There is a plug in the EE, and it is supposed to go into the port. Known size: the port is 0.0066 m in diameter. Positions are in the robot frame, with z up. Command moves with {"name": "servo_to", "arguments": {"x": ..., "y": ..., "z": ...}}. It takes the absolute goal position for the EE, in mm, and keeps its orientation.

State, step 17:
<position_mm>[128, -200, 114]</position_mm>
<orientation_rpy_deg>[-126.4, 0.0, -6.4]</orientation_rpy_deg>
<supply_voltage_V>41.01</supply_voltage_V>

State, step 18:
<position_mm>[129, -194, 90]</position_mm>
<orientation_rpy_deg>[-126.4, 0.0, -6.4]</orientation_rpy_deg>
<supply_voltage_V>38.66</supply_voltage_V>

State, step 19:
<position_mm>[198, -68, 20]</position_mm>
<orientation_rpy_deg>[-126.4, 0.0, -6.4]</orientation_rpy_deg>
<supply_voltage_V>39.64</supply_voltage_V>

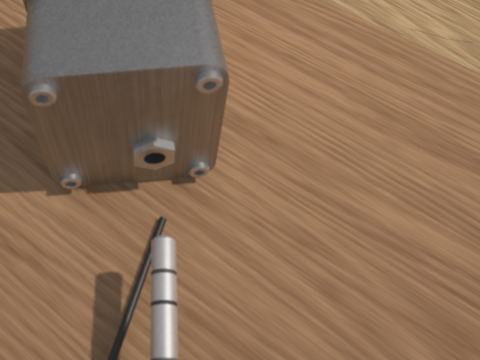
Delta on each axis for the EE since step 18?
[69, 126, -70]
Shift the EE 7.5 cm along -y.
{"name": "servo_to", "arguments": {"x": 198, "y": -143, "z": 20}}
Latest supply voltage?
39.64 V
